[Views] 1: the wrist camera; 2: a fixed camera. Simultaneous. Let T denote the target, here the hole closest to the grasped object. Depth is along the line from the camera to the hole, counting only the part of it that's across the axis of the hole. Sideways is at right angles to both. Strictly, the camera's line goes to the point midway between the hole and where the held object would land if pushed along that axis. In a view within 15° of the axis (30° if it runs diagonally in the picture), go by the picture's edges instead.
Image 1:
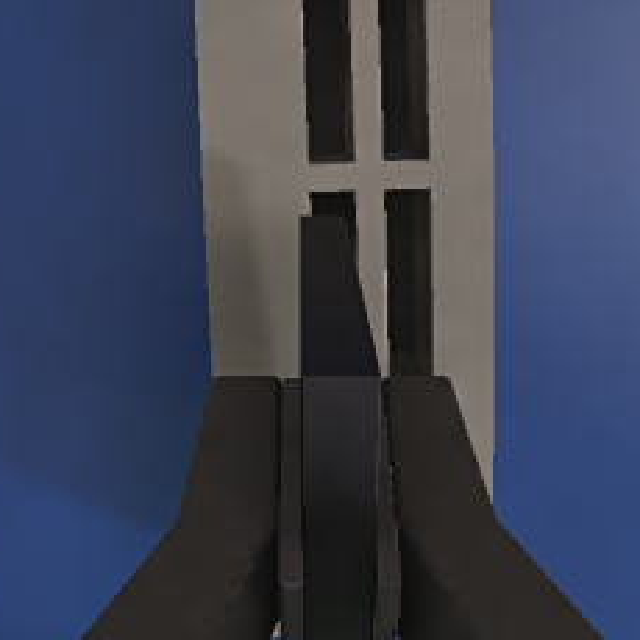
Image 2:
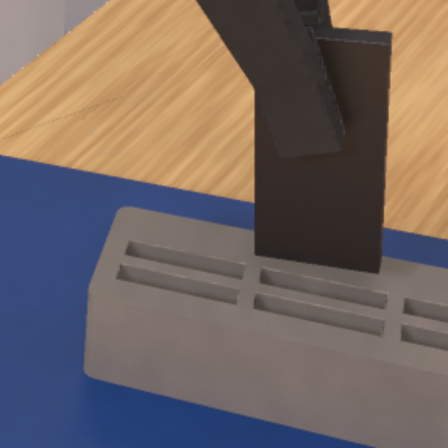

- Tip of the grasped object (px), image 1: (320, 320)
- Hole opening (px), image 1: (335, 294)
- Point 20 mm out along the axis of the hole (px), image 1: (340, 319)
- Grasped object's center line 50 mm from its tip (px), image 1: (332, 455)
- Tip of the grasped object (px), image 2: (317, 258)
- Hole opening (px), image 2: (322, 287)
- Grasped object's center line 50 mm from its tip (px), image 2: (321, 99)
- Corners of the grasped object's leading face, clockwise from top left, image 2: (258, 242), (381, 260), (378, 274), (254, 255)
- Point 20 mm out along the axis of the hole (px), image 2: (331, 228)
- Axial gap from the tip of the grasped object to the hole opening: 7.6 mm
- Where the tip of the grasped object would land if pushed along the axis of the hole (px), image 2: (313, 280)
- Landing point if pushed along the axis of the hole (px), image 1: (319, 310)

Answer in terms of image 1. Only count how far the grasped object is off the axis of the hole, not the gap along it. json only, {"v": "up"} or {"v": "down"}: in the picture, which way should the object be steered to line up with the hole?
{"v": "up"}

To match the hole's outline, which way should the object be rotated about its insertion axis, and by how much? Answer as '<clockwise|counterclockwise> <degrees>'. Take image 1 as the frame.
counterclockwise 2

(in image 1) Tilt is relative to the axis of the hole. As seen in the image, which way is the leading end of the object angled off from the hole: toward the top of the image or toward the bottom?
top

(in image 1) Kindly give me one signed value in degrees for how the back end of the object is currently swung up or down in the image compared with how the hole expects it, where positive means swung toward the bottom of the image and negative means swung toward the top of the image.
+5°
